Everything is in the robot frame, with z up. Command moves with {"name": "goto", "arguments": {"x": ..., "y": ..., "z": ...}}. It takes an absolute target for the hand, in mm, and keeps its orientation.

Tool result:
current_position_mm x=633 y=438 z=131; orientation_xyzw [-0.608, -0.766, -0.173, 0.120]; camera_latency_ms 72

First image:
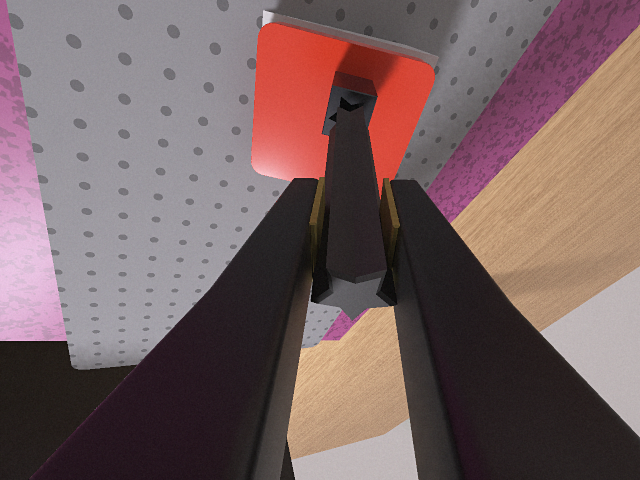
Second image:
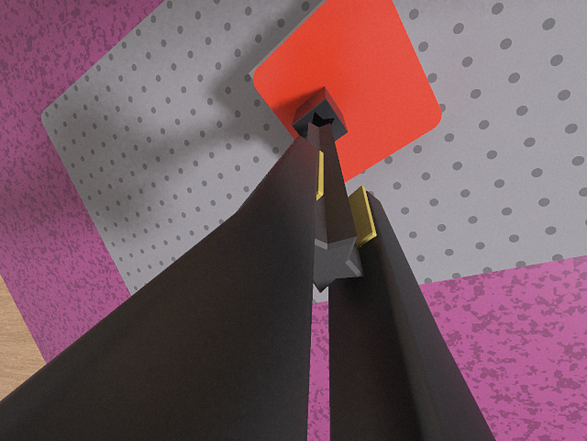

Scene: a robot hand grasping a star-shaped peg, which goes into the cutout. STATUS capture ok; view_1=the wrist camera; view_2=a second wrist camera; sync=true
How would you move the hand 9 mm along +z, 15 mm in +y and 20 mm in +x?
{"name": "goto", "arguments": {"x": 653, "y": 453, "z": 140}}

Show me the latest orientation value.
[-0.608, -0.766, -0.173, 0.120]
